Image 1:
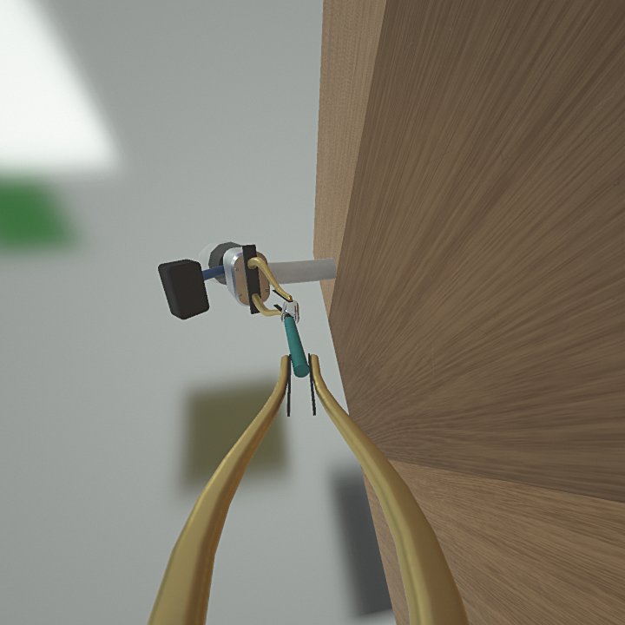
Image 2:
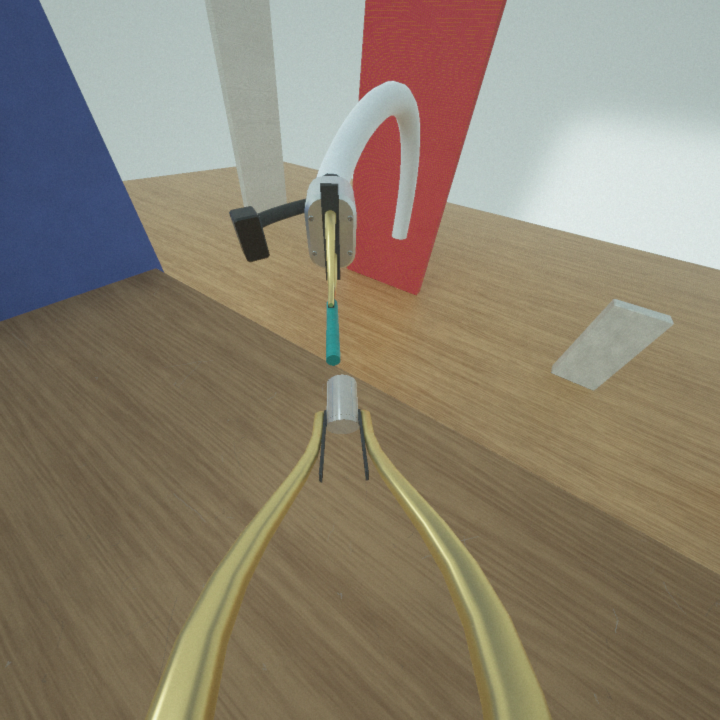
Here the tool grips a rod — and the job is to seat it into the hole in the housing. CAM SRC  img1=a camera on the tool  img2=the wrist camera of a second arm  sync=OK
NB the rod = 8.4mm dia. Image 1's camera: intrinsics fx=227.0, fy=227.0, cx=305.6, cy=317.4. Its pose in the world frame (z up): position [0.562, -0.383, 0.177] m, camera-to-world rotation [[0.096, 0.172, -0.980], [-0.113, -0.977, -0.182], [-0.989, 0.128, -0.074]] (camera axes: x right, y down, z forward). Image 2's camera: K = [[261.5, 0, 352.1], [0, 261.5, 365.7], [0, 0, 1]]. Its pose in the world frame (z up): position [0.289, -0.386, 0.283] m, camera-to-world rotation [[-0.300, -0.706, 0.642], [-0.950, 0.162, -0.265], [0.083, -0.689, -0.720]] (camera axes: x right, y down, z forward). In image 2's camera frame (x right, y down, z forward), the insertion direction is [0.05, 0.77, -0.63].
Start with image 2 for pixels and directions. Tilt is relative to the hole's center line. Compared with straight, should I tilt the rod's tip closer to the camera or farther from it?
Farther from the camera.
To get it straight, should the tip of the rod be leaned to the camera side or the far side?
Lean it 7° to the far side.
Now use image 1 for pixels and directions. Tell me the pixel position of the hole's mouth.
[290, 318]
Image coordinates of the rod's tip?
[289, 321]
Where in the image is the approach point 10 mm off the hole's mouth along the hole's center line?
[289, 323]
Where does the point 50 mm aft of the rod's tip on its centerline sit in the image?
[298, 357]
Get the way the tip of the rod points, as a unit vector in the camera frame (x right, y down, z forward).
[-0.17, -0.39, 0.90]
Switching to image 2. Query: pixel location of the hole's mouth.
[341, 383]
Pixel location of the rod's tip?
[333, 360]
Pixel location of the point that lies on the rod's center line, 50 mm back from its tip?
[332, 312]
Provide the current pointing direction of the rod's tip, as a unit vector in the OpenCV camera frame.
[0.07, 0.69, -0.72]
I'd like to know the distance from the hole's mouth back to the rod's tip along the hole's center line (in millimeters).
15.8 mm
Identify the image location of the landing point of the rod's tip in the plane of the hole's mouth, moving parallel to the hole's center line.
[333, 383]
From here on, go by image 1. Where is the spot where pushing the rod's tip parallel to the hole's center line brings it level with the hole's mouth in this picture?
[289, 313]
